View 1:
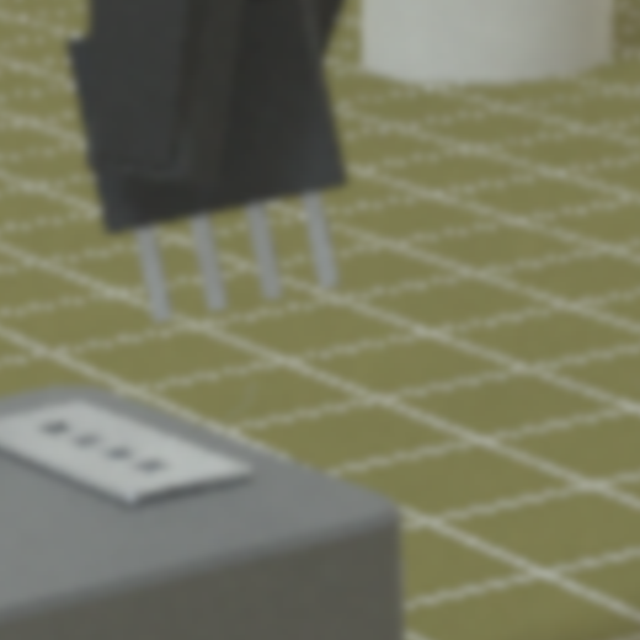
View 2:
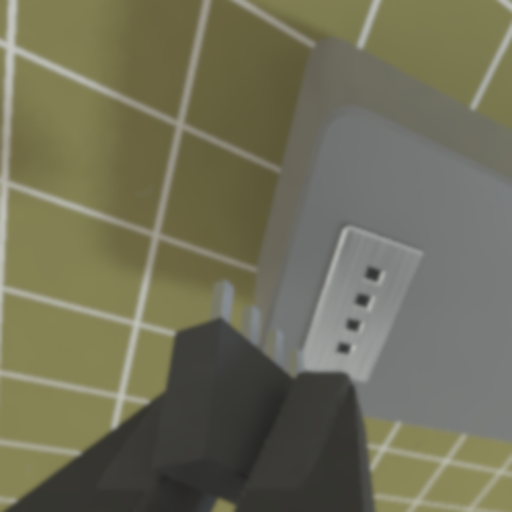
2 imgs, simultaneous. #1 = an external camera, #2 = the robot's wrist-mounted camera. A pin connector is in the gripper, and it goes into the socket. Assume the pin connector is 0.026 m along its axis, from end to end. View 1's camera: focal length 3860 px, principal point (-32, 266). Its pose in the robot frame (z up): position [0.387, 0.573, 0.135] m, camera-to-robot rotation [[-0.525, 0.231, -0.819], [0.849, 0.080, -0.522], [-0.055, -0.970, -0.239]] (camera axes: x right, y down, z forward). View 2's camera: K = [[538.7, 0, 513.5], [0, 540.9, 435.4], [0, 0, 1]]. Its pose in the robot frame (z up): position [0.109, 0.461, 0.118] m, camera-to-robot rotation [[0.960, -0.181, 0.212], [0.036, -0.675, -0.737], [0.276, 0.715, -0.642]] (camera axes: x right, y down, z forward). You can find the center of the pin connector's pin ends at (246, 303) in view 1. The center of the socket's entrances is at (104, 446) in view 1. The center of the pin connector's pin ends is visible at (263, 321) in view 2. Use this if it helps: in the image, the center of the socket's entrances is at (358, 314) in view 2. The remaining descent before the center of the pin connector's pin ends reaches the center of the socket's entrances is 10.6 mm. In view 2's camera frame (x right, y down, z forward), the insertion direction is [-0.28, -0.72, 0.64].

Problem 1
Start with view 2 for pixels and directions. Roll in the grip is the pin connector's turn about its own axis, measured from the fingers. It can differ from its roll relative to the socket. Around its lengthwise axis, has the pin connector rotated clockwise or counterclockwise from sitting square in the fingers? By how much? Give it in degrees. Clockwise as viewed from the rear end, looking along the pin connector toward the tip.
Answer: Counterclockwise, 15°

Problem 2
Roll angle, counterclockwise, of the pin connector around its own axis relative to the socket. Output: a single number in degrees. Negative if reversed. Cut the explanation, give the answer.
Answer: 47

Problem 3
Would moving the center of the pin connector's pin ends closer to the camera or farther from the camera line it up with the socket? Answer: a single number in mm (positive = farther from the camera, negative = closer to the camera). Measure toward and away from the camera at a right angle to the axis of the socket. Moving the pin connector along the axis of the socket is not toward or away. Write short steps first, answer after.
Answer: View 2: tip at (263, 321), socket at (358, 314)
View 1: tip at (246, 303), socket at (104, 446)
Let g be the gap along the axis, d the offset away from view 2's camera, and s the offset to the right in view 2
s ≈ -13.6 mm
In view 2 it looks -0.3 mm out along the axis: 0.56 g + 0.82 d + 0.1 s = -0.3
In view 1 it looks 12.1 mm out along the axis: 0.96 g + 0.18 d - 0.22 s = 12.1
Solving: g = 10.6 mm, d = -5.9 mm
Answer: 5.9

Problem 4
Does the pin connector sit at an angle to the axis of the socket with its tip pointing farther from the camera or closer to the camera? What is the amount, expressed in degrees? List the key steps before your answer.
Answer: Tip at (263, 321)
20 mm back along its center line: (254, 450)
If it were straight, that would be at (259, 423)
The difference has a component of 31.4 px farther from the camera
At about 6.01 px/mm, that's 31.4 / 6.01 = 5.2 mm
Its rear end leans asin(5.2 / 20) = 15° that way, so its tip points closer to the camera
Answer: Closer, 15°

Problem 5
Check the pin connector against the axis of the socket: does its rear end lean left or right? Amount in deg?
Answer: Left, 4°

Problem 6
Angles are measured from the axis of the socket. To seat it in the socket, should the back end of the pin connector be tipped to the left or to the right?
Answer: right

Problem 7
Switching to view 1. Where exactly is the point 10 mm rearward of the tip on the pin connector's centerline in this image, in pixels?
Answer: (223, 192)

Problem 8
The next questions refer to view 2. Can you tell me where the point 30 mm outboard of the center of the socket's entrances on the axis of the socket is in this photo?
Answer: (379, 445)

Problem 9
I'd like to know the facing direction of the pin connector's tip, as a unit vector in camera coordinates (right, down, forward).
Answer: [-0.15, -0.87, 0.46]

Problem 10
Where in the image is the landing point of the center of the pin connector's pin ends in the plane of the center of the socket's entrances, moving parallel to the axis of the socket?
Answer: (265, 280)

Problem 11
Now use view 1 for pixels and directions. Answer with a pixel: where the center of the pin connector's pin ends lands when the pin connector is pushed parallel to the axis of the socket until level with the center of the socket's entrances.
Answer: (251, 418)

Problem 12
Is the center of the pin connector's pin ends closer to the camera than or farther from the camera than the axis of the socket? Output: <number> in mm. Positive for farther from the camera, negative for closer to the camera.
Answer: 6.9

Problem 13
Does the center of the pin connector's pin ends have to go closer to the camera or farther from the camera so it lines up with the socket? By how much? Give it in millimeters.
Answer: Closer, 6.9 mm

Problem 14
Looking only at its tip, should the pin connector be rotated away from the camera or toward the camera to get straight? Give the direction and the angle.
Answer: Away from the camera, 13°
